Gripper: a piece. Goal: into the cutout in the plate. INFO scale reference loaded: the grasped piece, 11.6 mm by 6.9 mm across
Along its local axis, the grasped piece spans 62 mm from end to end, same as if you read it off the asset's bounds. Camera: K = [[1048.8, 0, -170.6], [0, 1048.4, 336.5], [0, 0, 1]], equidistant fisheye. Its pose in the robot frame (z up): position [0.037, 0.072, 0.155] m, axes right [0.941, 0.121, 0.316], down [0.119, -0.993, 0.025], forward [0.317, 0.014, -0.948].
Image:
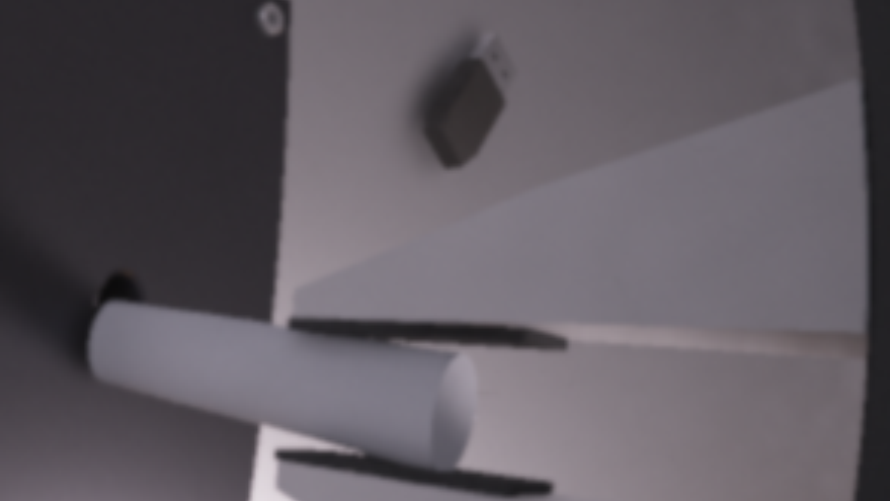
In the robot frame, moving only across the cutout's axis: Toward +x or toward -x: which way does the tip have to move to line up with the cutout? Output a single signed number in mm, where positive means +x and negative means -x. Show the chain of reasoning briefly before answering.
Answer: Move toward the bottom of the picture ≈ -3.5 mm, along [0.09, -1.00, 0.00]
Move further from the camera ≈ 3.3 mm, along [1.00, 0.09, 0.00]
x: -3.5 × 0.09 + 3.3 × 1.0 = 3.0 mm
So: 3.0
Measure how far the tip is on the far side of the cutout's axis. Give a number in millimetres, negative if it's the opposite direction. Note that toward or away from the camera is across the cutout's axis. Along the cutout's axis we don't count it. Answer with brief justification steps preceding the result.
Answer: Tip at (110, 341), cutout at (120, 317)
Gap along the axis ≈ 2.6 mm
Pushed straight in, it lands at (100, 341)
Its miss has a component of 18.9 px nearer to the camera
Scale that way ≈ 5.68 px/mm
Offset = 18.9 / 5.68 = 3.3 mm
So: -3.3
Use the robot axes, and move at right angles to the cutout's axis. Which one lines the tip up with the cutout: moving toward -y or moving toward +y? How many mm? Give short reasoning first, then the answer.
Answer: Move toward the bottom of the picture ≈ -3.5 mm, along [0.09, -1.00, 0.00]
Move further from the camera ≈ 3.3 mm, along [1.00, 0.09, 0.00]
y: -3.5 × -1.0 + 3.3 × 0.09 = 3.8 mm
So: +y, 3.8 mm
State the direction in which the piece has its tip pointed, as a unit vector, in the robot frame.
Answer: [0.00, 0.08, -1.00]
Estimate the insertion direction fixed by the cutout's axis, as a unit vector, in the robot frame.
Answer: [0.00, 0.00, -1.00]
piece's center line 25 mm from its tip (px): (220, 364)
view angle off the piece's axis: 34°
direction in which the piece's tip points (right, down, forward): [-0.30, -0.11, 0.95]
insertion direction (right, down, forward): [-0.32, -0.02, 0.95]
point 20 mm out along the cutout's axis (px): (205, 319)
